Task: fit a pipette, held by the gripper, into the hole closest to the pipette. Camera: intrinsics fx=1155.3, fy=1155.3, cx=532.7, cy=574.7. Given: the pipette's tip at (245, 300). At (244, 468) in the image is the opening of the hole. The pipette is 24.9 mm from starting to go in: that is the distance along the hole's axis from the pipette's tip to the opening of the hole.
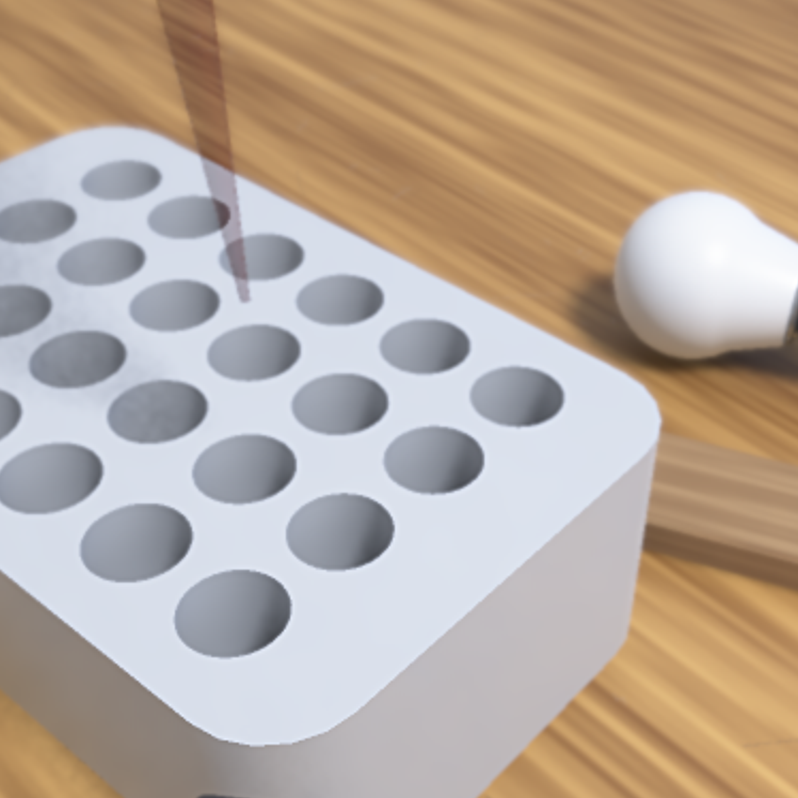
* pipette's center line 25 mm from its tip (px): (198, 68)
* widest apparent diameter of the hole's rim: 105 px
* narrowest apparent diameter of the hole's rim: 69 px
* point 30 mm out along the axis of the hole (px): (199, 245)
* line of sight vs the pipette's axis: 50°
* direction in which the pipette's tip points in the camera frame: [-0.04, 0.59, 0.81]
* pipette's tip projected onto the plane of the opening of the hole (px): (276, 479)
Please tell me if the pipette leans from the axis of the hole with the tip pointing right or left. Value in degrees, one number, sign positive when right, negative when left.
1
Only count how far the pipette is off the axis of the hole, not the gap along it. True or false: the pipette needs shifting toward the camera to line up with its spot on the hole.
False
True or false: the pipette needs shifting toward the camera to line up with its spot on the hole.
False
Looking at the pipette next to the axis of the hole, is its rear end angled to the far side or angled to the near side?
near side
